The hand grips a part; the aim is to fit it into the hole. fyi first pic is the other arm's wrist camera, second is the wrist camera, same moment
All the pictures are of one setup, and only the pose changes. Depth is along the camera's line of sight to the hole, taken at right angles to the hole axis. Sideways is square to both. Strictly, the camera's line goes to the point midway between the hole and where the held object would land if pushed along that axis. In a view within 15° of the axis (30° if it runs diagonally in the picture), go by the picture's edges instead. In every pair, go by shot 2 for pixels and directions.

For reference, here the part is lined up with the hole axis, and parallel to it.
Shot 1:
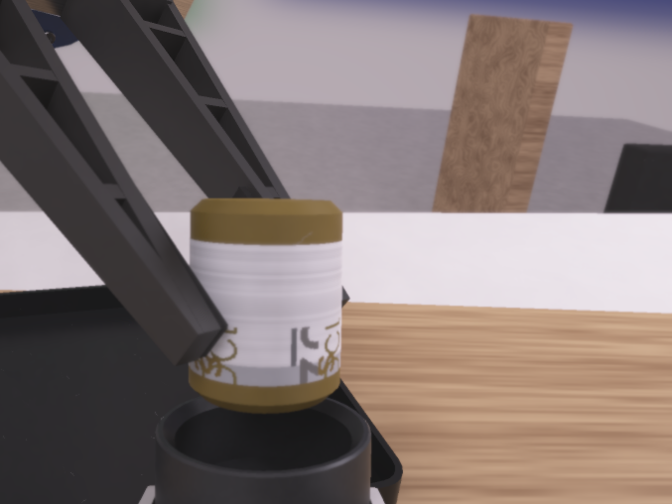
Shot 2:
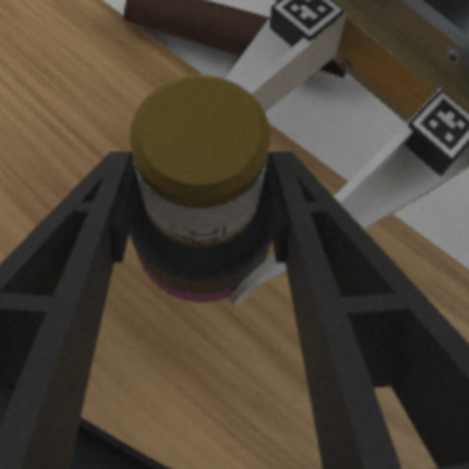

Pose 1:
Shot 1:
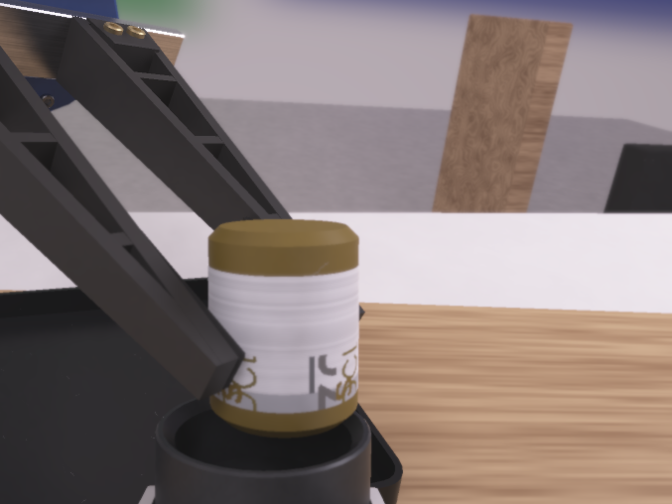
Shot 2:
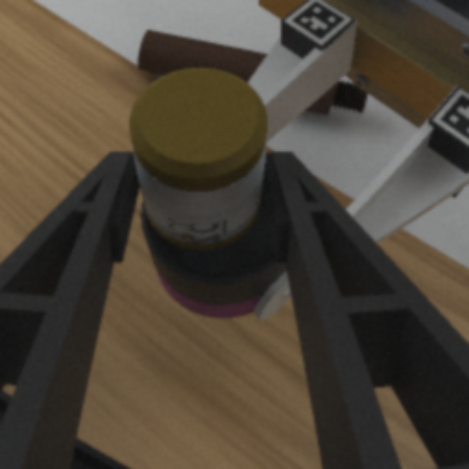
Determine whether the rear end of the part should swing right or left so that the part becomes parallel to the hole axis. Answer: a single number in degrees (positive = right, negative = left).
-3

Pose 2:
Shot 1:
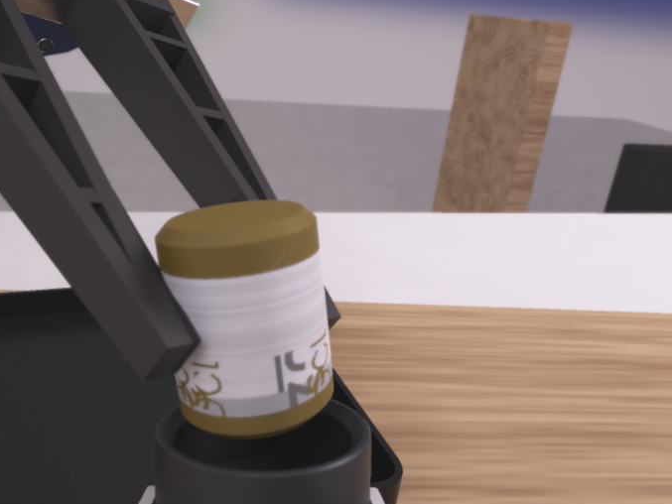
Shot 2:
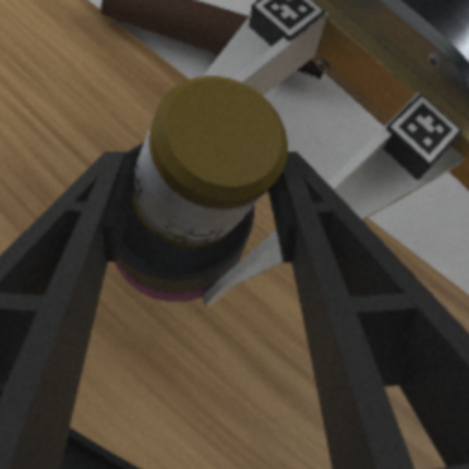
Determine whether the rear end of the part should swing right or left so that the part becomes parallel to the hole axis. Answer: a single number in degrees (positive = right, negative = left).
-11

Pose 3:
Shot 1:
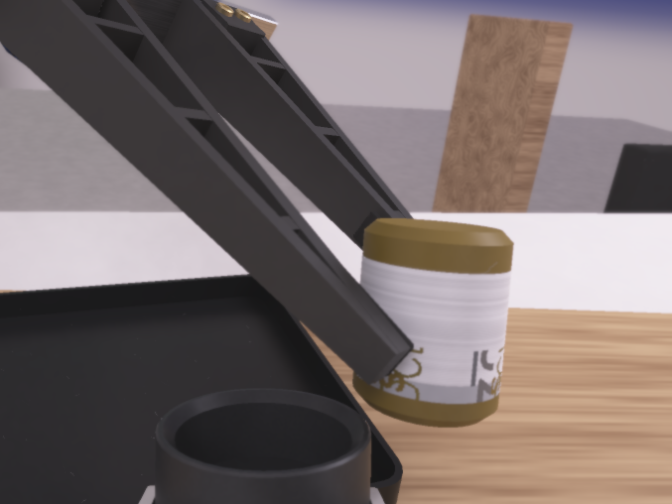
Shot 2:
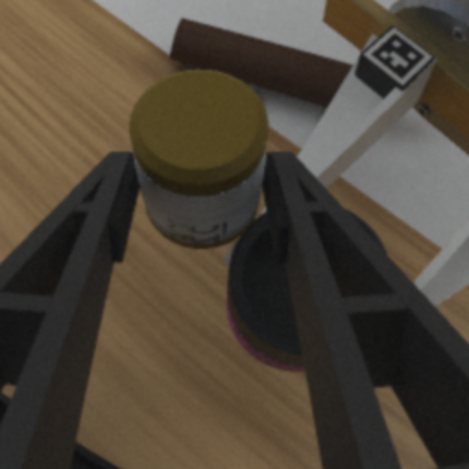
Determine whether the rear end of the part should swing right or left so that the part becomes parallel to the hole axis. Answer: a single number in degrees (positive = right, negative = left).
+1

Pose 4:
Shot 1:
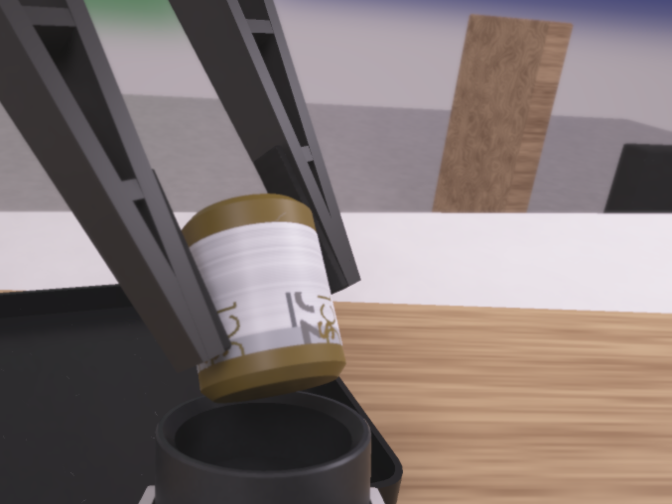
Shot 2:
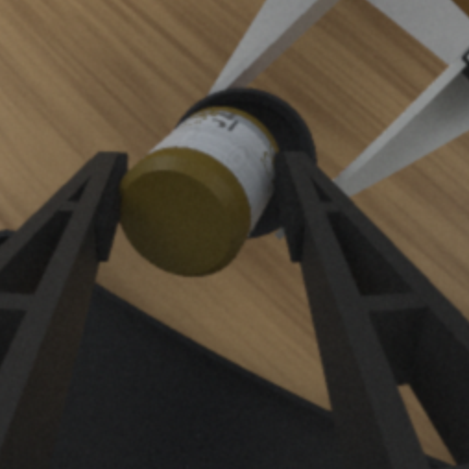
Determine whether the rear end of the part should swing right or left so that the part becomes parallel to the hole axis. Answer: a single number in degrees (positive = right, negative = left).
+10

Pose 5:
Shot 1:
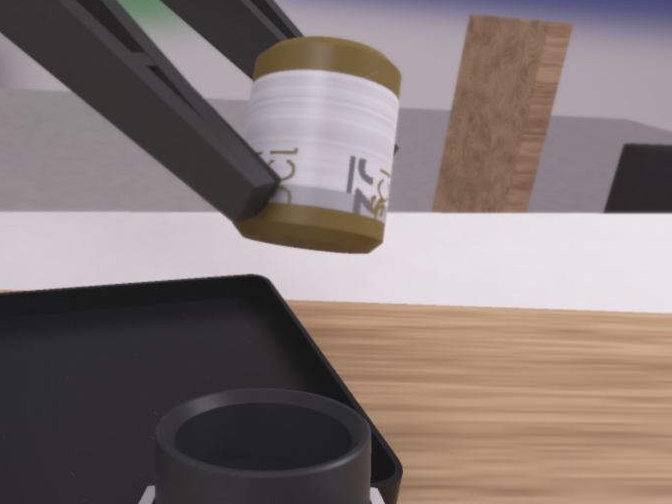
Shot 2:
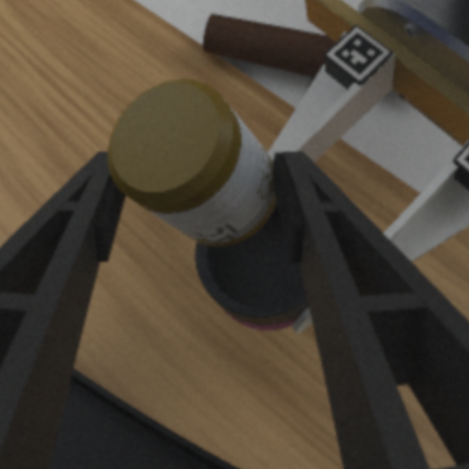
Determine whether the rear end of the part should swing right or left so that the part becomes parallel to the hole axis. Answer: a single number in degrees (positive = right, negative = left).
+11
